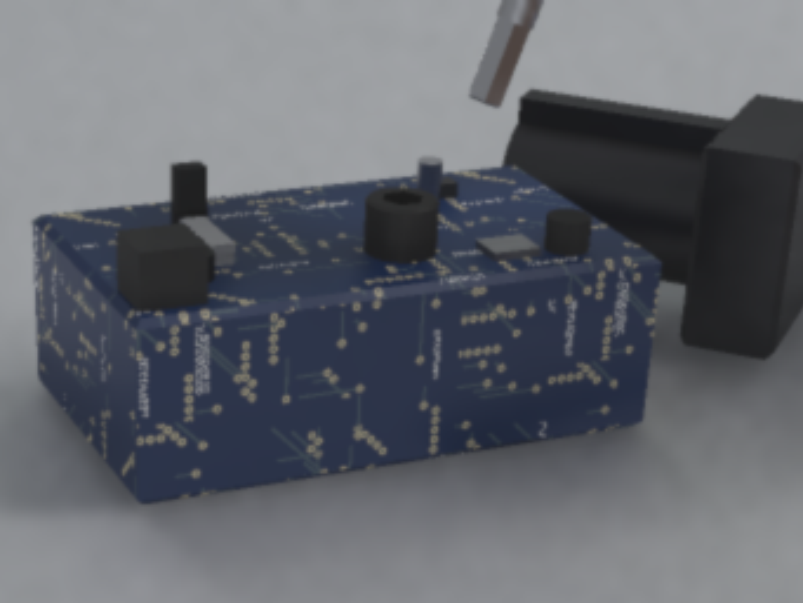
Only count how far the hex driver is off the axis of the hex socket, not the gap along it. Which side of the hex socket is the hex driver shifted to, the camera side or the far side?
The far side, 2.4 mm.
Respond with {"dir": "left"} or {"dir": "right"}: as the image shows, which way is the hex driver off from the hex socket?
{"dir": "right"}
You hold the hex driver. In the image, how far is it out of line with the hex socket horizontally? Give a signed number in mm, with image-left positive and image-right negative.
-9.2 mm
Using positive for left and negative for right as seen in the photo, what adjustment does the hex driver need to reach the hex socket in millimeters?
+9.2 mm
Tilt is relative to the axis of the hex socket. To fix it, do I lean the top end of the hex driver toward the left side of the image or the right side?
Left side
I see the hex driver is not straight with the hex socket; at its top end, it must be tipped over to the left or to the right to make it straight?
It must be tipped to the left.
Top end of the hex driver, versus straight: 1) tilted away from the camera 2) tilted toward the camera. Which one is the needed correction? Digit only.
2
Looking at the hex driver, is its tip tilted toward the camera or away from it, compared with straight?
toward
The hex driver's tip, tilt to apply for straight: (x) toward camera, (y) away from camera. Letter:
y
